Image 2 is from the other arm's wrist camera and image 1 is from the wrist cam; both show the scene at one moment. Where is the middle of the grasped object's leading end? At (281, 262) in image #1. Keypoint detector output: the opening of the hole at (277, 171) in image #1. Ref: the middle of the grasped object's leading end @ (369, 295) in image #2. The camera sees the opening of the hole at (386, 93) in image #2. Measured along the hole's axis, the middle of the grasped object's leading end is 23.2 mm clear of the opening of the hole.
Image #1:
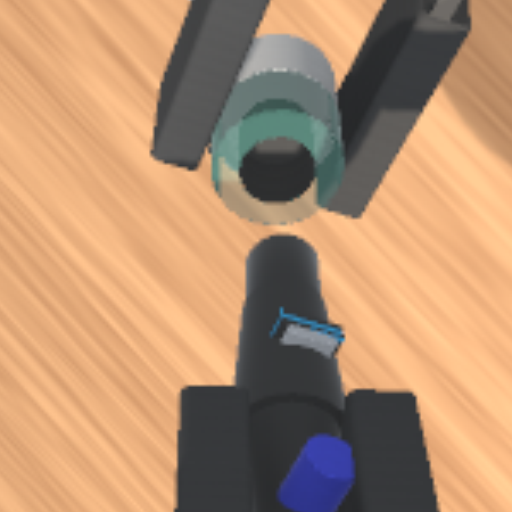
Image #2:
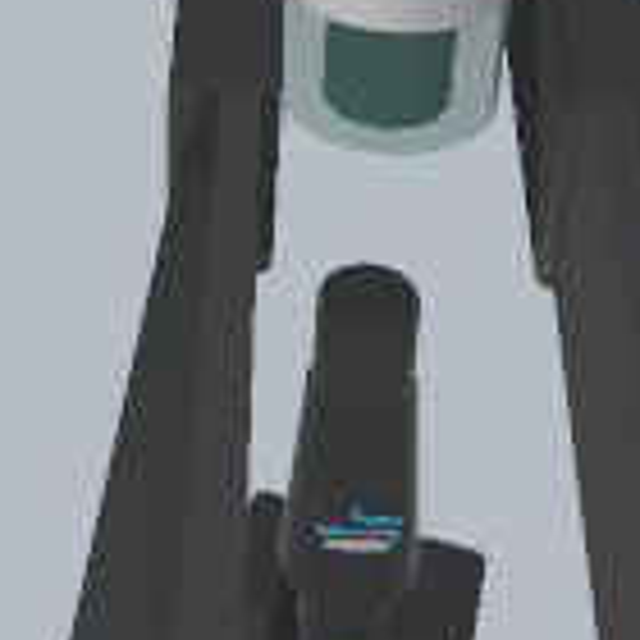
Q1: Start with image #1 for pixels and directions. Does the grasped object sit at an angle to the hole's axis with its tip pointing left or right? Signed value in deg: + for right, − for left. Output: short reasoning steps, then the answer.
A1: Tip at (281, 262)
30 mm back along its center line: (288, 408)
If it were straight, that would be at (288, 408)
The difference has a component of 0.0 px right
At about 8.27 px/mm, that's 0.0 / 8.27 = 0.0 mm
Its back end leans asin(0.0 / 30) = 0° that way
=> 0

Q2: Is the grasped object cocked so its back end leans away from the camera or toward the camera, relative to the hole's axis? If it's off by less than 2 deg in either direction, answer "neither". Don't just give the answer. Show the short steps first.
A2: If it were straight, the grasped object would be seen about 36° from end-on
It's seen about 36° from end-on
Its back end leans 36 - 36 = 0°
=> neither

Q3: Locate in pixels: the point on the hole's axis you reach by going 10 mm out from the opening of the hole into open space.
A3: (279, 208)

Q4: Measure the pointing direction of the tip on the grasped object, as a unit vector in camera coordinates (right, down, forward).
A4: [0.07, -0.72, 0.69]

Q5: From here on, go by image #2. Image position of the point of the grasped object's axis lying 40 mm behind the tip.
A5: (345, 585)

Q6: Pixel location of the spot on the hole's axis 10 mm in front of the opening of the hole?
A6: (378, 183)

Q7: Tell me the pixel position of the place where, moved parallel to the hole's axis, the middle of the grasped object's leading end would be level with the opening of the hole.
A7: (386, 93)

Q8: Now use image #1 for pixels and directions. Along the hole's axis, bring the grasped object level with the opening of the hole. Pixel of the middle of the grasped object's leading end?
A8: (277, 171)
